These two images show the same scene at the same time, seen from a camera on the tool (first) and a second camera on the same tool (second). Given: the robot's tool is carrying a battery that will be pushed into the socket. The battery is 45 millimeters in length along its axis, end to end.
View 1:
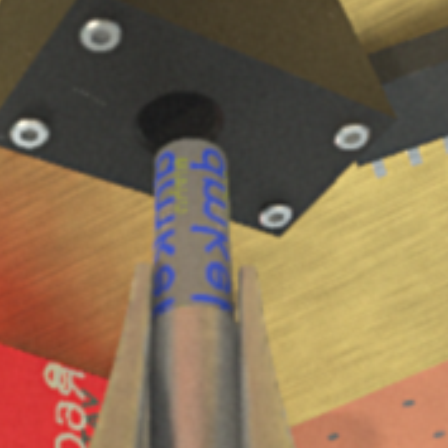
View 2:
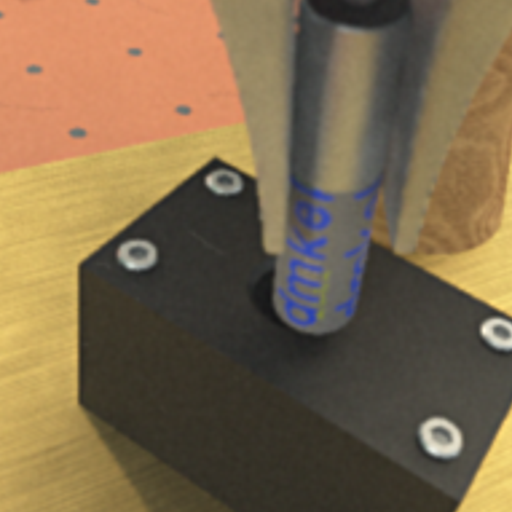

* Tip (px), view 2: [314, 301]
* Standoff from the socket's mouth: 3 mm
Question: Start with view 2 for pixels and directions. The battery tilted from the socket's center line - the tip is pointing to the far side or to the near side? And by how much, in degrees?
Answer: 6° to the far side
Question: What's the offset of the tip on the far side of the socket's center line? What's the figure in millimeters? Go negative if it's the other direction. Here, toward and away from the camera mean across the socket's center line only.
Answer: -4
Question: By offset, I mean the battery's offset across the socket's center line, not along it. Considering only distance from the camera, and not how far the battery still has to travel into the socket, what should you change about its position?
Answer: Move it farther from the camera
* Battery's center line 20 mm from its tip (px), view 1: [193, 289]
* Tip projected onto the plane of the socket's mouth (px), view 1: [188, 144]
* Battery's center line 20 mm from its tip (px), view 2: [330, 190]
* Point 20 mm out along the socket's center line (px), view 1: [197, 241]
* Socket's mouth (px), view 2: [297, 291]
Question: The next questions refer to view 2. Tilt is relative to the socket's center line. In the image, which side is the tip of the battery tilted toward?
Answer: Right
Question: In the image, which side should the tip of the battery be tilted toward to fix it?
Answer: Left
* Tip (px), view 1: [190, 159]
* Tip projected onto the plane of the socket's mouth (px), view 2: [309, 317]
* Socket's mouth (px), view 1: [178, 125]
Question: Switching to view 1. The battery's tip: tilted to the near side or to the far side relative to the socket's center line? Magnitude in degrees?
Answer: 3° to the near side
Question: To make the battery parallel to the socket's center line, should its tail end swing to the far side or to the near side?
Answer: Near side
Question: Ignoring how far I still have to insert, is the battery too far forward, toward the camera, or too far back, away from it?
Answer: It's too far back.
